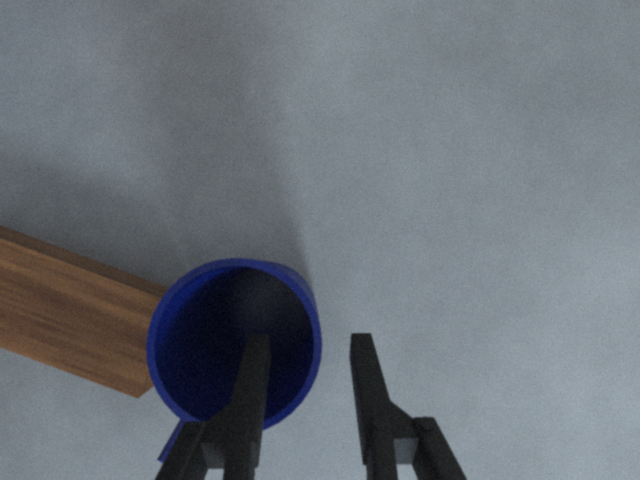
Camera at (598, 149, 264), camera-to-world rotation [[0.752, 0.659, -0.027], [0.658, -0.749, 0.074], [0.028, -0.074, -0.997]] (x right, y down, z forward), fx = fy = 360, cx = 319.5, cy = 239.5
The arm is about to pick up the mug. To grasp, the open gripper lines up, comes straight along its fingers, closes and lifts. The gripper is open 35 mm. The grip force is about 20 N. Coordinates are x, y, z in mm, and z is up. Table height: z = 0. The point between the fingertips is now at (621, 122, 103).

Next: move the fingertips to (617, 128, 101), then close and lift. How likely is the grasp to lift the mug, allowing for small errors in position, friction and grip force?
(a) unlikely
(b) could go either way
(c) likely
c

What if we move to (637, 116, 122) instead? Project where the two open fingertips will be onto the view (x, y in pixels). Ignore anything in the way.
(284, 398) and (375, 396)

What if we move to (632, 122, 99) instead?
(288, 360) and (366, 359)

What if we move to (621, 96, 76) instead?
(241, 375) and (310, 374)

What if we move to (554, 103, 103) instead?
(125, 278) and (206, 278)

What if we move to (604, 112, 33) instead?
(250, 316) and (306, 315)

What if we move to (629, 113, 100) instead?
(268, 374) and (348, 373)

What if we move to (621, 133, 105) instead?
(285, 329) and (366, 328)
